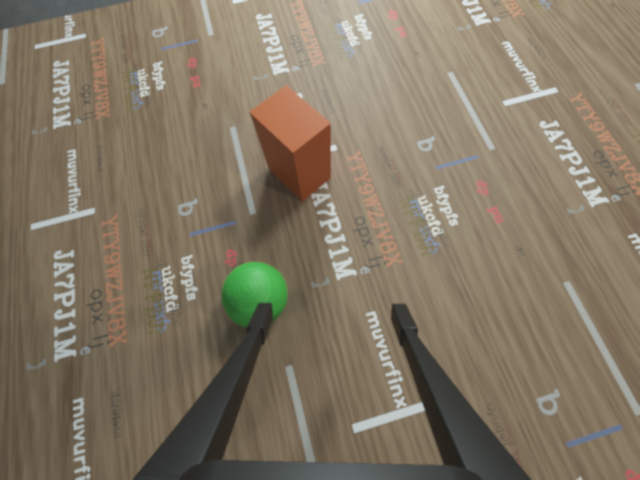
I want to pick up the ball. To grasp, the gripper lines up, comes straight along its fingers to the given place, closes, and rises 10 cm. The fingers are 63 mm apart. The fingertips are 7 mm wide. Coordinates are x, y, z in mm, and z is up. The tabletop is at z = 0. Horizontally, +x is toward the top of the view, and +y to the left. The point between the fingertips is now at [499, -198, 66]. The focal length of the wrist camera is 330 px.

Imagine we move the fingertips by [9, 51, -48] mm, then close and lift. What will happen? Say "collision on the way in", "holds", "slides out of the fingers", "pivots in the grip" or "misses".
holds
